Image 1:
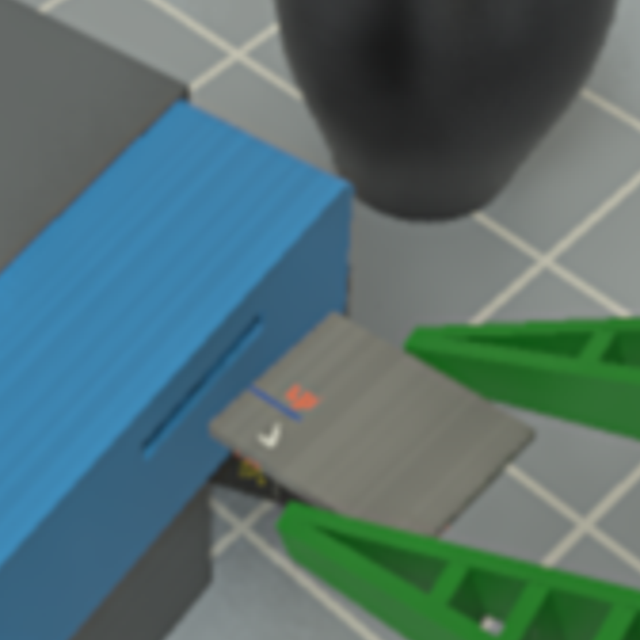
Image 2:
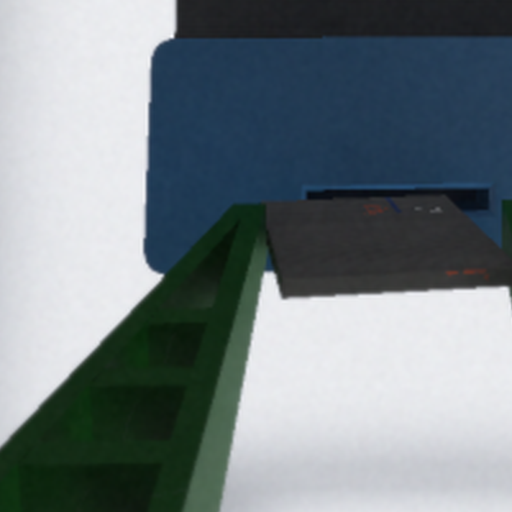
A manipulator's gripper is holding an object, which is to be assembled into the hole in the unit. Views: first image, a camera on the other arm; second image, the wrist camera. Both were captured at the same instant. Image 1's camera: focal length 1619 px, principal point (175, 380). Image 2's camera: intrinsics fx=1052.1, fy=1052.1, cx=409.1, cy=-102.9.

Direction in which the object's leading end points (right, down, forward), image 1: [-0.71, -0.47, 0.53]
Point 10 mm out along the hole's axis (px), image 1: (270, 419)
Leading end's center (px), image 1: (272, 371)
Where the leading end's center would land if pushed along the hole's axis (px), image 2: (352, 201)
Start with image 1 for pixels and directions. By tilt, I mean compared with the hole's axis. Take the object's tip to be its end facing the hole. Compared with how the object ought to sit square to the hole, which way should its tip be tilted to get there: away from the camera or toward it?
Toward it
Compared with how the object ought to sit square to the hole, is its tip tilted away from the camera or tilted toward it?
Away from the camera
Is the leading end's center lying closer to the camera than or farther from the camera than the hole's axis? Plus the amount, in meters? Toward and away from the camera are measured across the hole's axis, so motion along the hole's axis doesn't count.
0.0032 m farther
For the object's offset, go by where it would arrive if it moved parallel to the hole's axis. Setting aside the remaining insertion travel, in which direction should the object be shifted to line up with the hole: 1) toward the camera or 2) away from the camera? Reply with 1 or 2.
1
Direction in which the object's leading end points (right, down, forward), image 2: [-0.20, 0.05, 0.98]
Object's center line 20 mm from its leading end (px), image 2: (381, 249)
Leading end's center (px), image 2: (353, 206)
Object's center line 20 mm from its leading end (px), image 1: (394, 448)
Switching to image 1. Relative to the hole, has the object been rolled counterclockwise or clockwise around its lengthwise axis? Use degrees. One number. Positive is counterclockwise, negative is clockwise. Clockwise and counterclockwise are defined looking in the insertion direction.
0
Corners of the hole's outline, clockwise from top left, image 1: (262, 312), (262, 326), (147, 455), (146, 442)
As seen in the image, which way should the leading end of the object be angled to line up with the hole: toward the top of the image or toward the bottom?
bottom
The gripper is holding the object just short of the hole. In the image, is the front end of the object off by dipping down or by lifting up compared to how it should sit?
up
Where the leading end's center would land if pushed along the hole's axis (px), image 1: (235, 350)
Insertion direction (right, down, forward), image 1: [-0.80, -0.47, 0.38]
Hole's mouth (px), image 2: (398, 200)
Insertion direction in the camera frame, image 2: [-0.09, 0.18, 0.98]
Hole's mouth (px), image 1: (206, 382)
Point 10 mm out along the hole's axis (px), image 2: (404, 209)
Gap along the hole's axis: 0.0059 m
